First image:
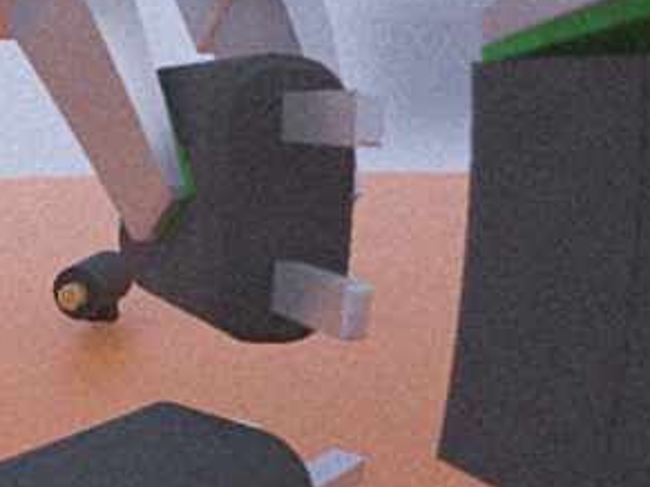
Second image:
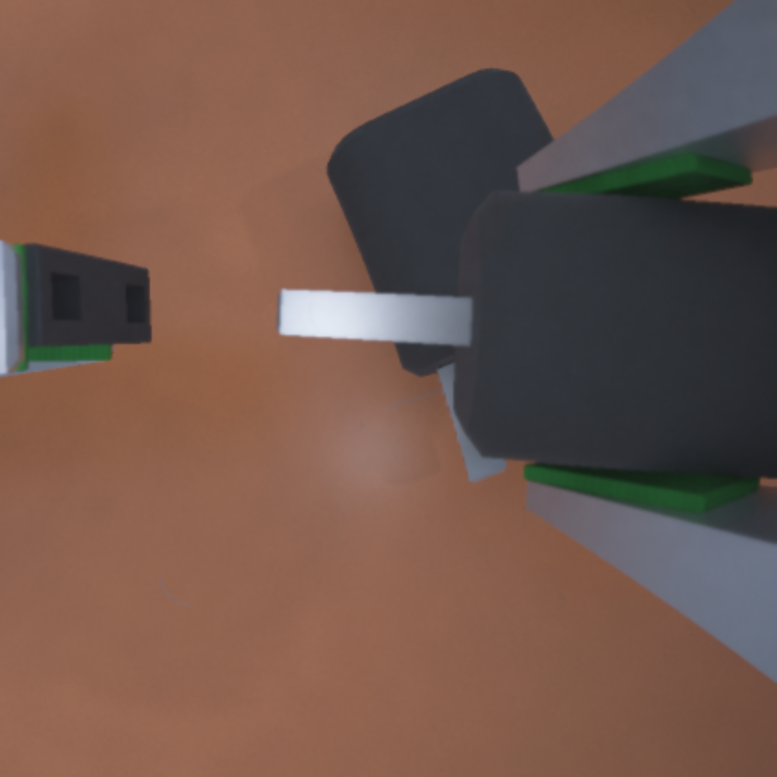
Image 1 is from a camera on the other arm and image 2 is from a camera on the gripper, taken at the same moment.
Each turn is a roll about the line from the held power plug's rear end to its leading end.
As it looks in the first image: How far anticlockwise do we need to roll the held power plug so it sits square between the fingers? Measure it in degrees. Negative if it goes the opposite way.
0
